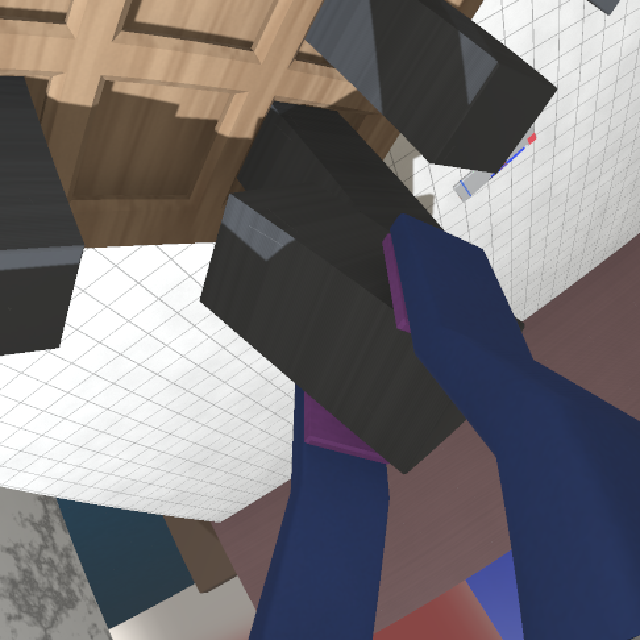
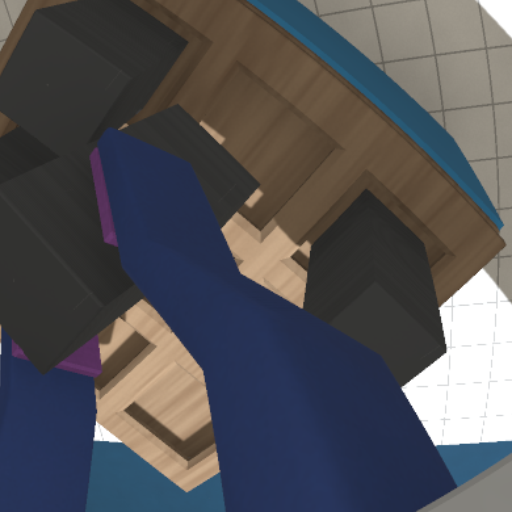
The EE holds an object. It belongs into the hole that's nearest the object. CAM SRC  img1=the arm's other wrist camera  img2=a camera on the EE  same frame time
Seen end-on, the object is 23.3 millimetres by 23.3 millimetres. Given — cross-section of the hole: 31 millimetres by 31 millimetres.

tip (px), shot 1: x=255, y=238
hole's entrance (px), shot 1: x=154, y=150
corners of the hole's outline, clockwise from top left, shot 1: x=107, y=84, x=238, y=98, x=191, y=203, x=73, y=205
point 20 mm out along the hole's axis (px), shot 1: x=187, y=207
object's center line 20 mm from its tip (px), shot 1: x=330, y=293
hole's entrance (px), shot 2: x=251, y=155
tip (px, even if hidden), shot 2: x=191, y=180
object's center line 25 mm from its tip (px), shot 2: x=121, y=224
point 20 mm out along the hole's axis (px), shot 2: x=240, y=182
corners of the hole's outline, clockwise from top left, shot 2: x=238, y=71, x=335, y=150, x=259, y=234, x=170, y=161
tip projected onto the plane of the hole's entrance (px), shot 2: x=217, y=137
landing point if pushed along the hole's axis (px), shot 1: x=194, y=145

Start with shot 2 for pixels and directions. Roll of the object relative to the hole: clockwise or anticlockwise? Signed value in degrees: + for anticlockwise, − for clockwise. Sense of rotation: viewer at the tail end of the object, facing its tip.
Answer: 0

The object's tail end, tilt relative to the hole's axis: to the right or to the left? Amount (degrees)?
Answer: 15° left

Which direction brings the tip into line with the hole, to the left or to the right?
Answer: right

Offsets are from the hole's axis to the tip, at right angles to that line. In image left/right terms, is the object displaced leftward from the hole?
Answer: Yes

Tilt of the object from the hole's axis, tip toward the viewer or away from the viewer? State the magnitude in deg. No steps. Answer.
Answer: 9° toward

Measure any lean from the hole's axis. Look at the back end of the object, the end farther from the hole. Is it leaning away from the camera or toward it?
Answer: Away

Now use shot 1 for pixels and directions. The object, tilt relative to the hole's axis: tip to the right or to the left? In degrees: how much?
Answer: 17° left

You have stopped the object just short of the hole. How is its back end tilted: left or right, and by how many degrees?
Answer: Right, 17°
